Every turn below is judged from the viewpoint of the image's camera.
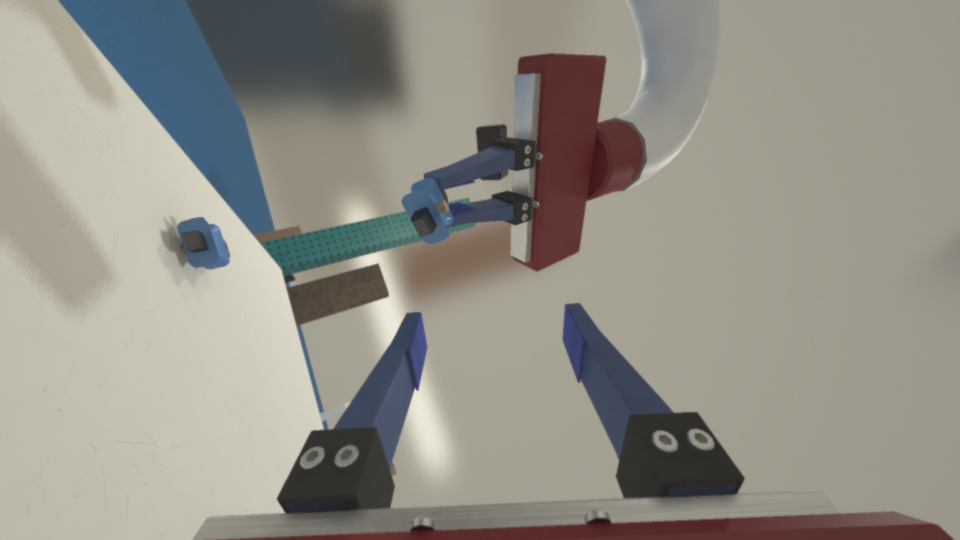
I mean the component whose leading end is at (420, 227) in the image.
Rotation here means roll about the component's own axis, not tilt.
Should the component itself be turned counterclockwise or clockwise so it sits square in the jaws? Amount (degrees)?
clockwise, 21°
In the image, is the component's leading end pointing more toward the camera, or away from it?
toward
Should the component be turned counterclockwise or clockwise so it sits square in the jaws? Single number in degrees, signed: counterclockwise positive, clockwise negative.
-21
